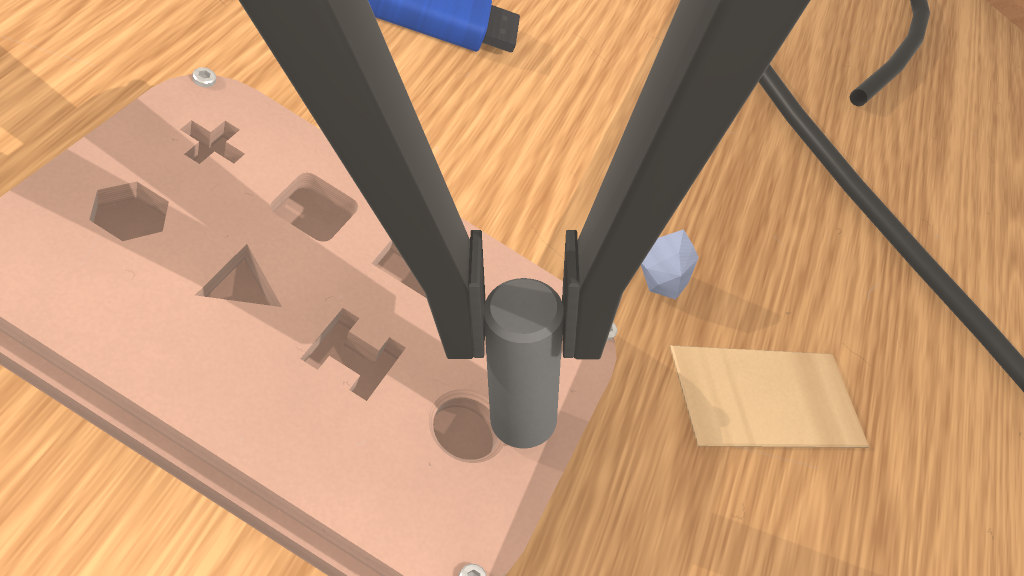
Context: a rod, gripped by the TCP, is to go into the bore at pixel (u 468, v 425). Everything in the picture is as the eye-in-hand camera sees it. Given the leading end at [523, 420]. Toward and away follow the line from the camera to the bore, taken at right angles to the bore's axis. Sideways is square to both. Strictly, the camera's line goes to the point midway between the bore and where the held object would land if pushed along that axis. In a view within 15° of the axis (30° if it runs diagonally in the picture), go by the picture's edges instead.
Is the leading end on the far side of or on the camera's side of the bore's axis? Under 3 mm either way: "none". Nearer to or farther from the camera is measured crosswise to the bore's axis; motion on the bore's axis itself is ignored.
far side
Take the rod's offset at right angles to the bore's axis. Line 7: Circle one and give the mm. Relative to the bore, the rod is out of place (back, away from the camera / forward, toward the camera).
Back, away from the camera, 6.4 mm
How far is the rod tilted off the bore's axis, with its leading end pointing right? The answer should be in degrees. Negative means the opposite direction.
+17
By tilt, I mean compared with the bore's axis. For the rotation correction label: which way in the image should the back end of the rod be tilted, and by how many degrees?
Right, 17°
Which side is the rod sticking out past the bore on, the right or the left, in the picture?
right
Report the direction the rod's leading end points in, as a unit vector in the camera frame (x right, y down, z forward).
[0.01, 0.60, 0.80]
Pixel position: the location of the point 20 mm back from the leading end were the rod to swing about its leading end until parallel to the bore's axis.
[564, 366]
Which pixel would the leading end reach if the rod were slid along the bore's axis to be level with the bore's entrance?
[520, 425]
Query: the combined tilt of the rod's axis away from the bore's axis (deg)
20
